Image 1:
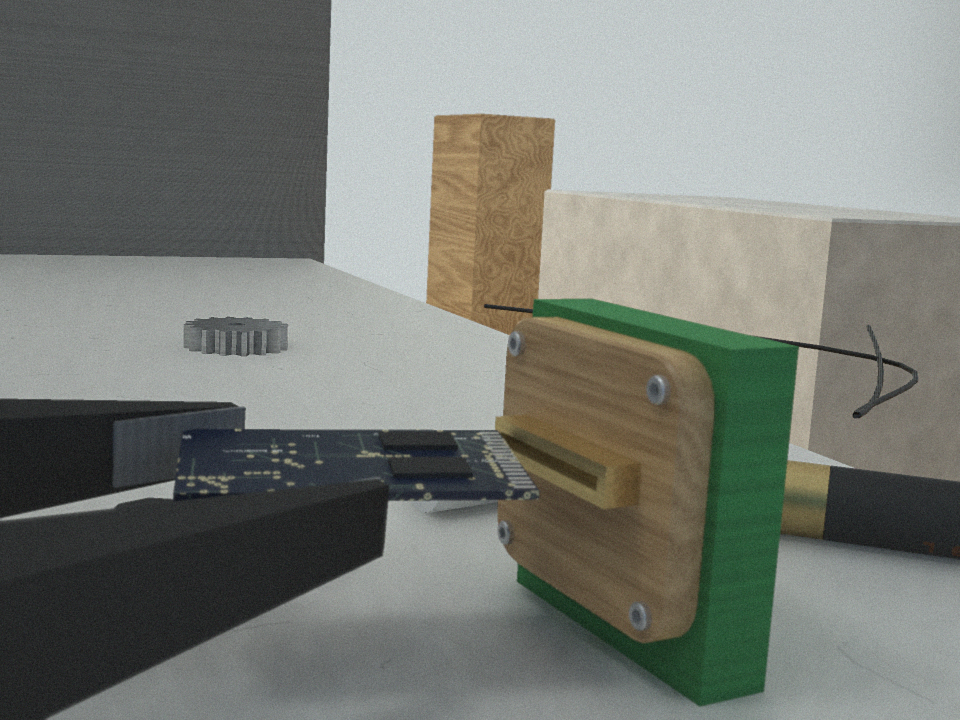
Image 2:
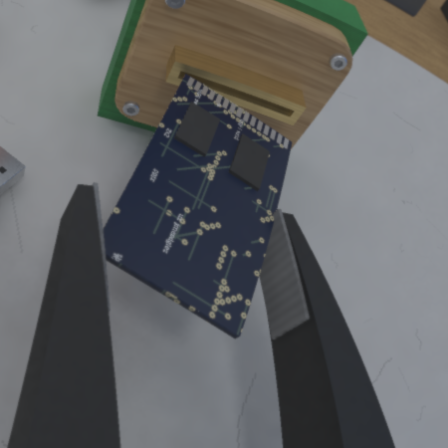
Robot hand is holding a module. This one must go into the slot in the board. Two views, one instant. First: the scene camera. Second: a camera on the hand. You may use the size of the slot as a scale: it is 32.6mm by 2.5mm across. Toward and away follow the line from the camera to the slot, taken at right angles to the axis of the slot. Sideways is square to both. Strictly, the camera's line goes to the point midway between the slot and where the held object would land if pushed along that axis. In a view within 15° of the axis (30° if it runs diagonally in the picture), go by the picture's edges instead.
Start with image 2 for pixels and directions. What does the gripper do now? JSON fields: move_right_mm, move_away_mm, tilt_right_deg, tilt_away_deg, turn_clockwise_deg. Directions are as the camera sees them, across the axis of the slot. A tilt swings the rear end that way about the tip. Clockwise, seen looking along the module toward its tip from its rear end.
{"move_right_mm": 0.2, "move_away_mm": 0.0, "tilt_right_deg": 14, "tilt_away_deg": 8, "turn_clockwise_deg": -4}
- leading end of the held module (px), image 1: (517, 462)
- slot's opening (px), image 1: (545, 459)
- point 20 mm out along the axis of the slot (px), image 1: (444, 468)
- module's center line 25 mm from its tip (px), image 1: (375, 462)
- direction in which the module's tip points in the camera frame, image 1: [0.98, 0.02, 0.21]
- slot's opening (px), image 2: (238, 94)
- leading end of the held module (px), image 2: (239, 109)
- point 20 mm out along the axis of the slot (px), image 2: (243, 151)
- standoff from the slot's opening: 5.7 mm
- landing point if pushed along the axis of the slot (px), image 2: (237, 94)
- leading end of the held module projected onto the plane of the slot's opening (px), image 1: (545, 459)

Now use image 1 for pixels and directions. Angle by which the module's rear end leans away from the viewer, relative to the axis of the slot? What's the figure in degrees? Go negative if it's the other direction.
+15.9
